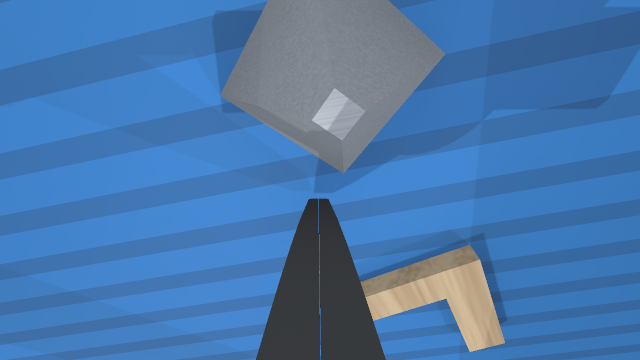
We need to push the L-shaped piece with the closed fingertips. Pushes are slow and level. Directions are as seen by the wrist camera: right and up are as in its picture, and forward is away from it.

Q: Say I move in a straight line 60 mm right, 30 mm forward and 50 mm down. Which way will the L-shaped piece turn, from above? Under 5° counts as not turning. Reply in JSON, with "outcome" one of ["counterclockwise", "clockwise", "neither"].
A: {"outcome": "neither"}
